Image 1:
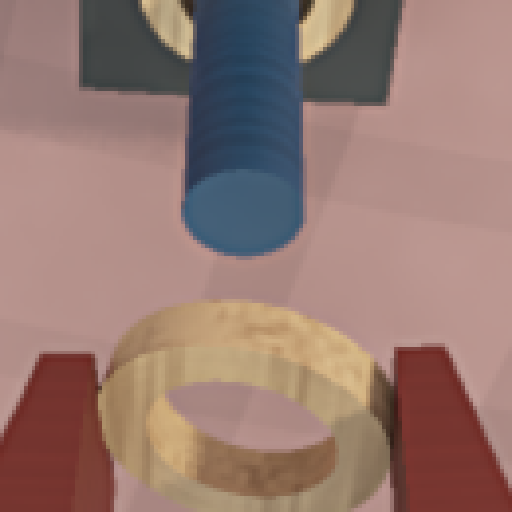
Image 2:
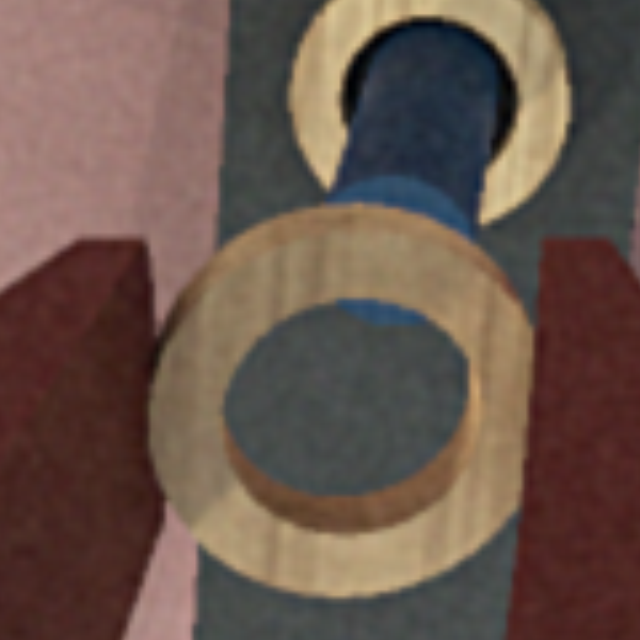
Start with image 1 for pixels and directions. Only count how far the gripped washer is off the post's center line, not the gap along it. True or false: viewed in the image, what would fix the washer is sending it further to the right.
False

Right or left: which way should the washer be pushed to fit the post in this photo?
It should be pushed to the left.

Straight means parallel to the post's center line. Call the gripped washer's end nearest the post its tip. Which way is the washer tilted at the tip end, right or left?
Right
